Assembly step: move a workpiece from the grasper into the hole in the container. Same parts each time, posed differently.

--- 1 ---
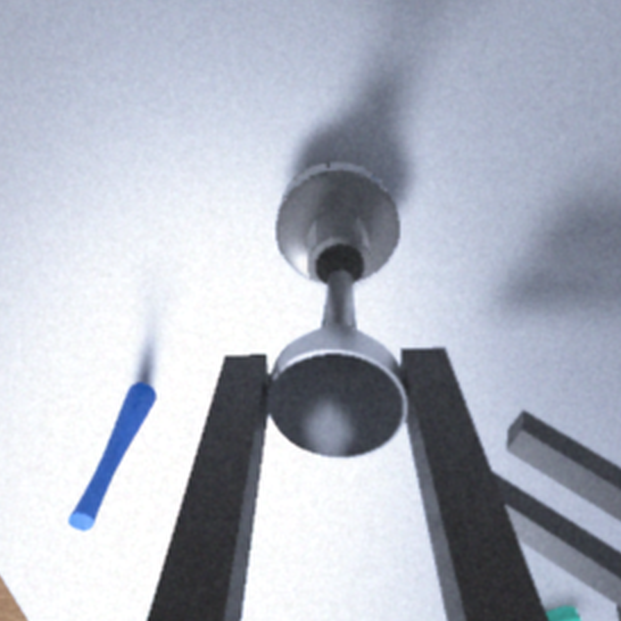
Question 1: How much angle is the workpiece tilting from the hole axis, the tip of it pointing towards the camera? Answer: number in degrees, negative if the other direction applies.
0
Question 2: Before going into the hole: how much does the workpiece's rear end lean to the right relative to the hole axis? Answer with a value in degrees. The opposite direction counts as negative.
-3
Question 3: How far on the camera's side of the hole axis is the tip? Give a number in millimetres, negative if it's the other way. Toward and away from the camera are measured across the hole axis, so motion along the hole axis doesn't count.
-5
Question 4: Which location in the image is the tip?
[340, 281]

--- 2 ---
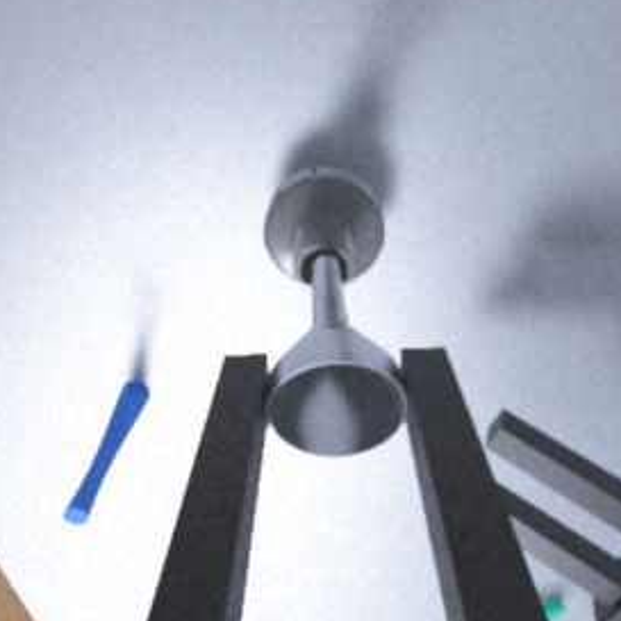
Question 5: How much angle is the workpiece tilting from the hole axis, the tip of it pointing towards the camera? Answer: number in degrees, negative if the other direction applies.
6
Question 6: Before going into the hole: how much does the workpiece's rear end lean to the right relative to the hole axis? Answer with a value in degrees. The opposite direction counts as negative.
2
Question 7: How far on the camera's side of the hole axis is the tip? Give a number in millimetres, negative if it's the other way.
6
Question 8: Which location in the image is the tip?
[325, 266]
